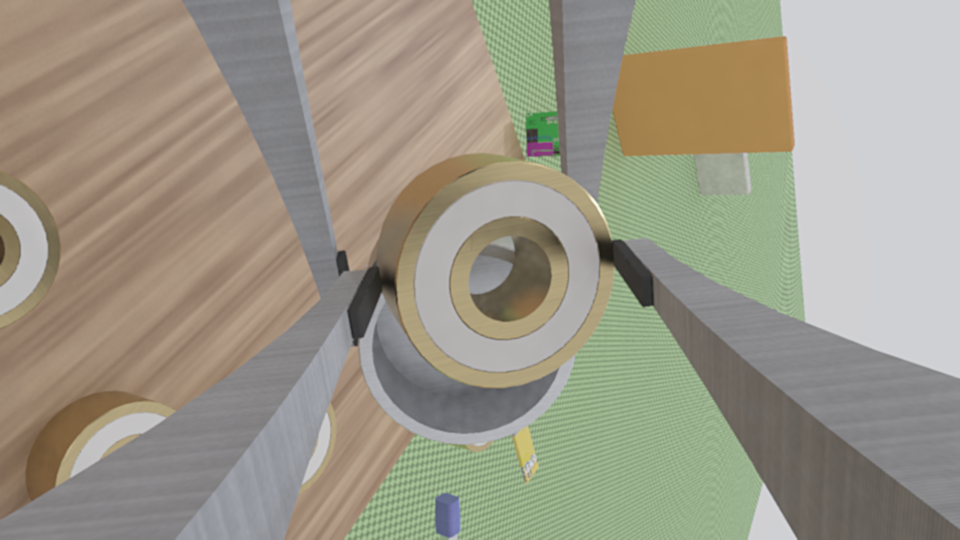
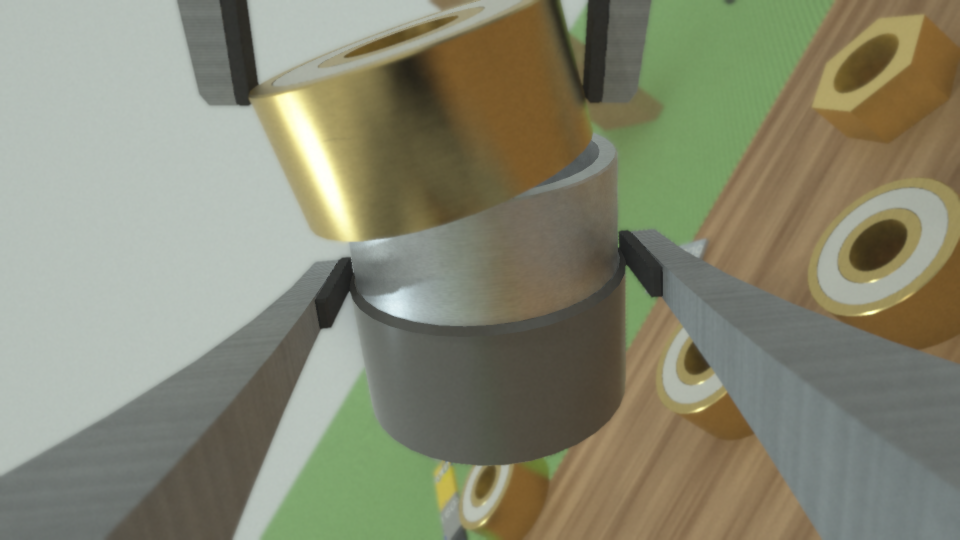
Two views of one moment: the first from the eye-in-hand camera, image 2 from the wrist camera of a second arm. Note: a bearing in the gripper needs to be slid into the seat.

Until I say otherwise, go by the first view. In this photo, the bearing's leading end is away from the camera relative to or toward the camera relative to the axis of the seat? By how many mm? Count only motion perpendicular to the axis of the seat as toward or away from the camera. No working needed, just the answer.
toward, 22.9 mm
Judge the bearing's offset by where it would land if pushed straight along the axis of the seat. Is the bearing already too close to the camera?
Yes
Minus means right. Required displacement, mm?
7.5 mm
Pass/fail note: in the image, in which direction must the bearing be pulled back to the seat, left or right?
Left
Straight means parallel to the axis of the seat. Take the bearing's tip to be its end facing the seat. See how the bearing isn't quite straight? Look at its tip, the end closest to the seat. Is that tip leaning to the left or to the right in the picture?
Left
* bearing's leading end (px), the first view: (478, 256)
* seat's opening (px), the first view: (469, 347)
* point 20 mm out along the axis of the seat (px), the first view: (477, 384)
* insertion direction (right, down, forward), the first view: [-0.10, -0.28, 0.96]
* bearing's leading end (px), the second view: (448, 169)
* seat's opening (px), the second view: (476, 157)
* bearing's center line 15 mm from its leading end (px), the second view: (414, 74)
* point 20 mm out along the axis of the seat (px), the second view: (465, 47)
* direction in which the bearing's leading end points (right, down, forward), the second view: [0.31, 0.86, 0.42]
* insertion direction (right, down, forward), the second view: [0.09, 0.90, 0.43]
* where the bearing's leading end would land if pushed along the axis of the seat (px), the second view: (451, 200)
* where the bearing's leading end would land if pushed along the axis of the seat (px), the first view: (476, 250)
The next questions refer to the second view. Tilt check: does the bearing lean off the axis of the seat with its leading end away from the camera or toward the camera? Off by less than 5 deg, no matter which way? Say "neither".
neither
